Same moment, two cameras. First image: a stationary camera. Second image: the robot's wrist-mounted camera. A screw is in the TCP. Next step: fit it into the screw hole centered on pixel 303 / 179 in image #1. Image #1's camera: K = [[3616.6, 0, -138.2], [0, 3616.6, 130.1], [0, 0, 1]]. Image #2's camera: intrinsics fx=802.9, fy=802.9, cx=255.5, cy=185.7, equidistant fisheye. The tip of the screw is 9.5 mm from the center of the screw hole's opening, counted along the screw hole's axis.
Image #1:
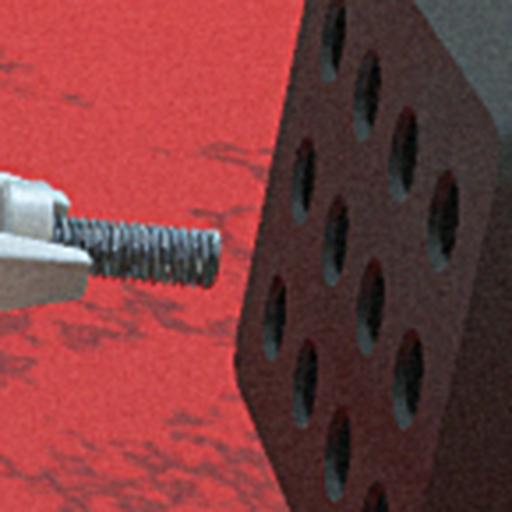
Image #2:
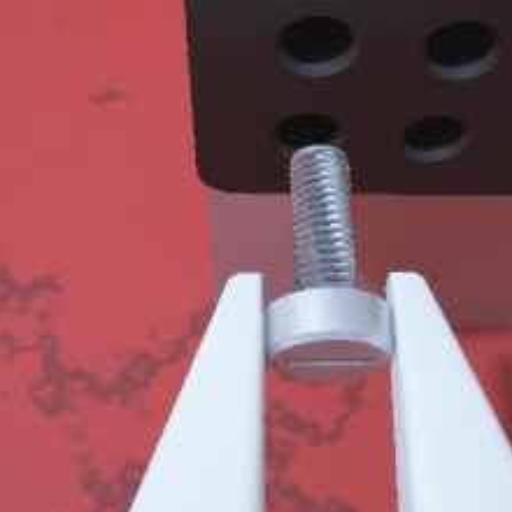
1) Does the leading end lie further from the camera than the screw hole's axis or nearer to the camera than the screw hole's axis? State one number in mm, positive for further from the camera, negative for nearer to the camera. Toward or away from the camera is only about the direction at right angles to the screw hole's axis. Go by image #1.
3.7
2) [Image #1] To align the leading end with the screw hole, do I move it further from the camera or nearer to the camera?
Nearer
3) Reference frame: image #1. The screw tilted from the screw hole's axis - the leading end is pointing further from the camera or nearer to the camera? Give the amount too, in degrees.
0 deg
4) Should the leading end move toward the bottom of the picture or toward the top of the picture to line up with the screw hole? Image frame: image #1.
Up
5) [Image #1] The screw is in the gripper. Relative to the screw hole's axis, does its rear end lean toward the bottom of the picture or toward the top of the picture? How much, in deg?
0 deg
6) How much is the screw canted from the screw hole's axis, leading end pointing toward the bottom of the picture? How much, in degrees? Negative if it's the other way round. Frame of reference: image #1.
0
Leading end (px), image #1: [213, 260]
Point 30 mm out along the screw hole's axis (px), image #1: [70, 154]
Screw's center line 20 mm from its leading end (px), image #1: [58, 245]
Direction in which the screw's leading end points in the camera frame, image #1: [0.99, 0.10, 0.14]
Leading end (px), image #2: [319, 161]
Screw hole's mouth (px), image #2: [317, 47]
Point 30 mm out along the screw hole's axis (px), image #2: [329, 253]
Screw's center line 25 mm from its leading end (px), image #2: [328, 336]
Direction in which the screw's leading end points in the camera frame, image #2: [0.00, -0.83, 0.55]
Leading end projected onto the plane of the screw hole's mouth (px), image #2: [316, 106]
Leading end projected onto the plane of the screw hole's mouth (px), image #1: [286, 267]
